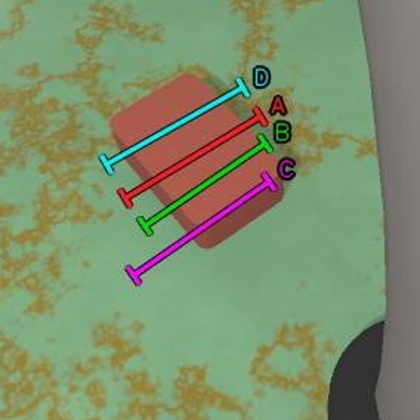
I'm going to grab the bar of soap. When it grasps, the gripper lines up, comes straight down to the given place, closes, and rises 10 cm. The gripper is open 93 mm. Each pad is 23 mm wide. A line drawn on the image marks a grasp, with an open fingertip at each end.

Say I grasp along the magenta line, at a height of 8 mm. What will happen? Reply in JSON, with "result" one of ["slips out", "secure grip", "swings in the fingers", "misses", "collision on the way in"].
{"result": "collision on the way in"}
